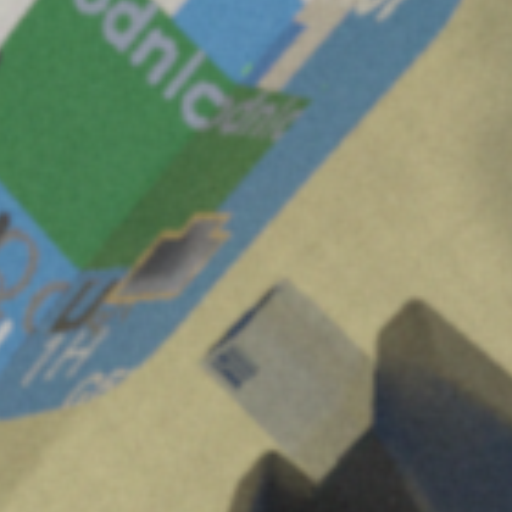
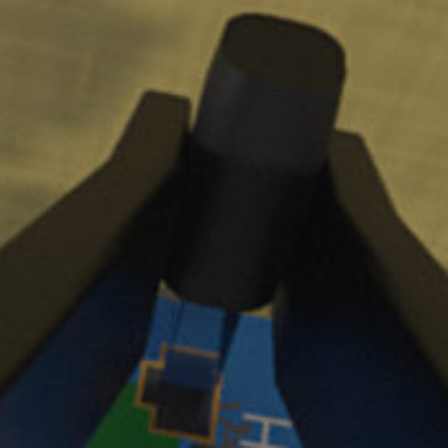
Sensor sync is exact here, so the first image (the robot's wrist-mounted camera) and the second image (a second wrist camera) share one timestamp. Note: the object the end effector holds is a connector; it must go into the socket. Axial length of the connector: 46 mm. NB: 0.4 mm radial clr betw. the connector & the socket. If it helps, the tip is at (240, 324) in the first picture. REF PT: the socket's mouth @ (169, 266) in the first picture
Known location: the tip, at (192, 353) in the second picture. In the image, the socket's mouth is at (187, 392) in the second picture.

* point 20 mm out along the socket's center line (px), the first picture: (315, 425)
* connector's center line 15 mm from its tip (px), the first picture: (359, 440)
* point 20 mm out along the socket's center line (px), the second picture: (215, 311)
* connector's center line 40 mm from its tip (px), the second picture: (270, 97)
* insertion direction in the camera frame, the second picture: [-0.18, 0.62, 0.76]
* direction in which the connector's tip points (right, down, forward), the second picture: [-0.21, 0.76, 0.62]
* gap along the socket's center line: 8.4 mm
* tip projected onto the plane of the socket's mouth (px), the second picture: (181, 384)
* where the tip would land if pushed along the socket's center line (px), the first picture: (180, 259)

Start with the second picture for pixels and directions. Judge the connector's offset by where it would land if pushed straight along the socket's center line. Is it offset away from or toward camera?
Away

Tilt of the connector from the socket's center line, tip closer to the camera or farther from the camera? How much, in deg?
closer, 11 deg

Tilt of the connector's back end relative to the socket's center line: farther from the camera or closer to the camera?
farther

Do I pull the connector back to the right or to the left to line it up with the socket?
right

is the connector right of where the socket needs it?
no

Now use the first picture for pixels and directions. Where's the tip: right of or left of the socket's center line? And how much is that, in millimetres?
right, 1.2 mm

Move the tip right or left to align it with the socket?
left
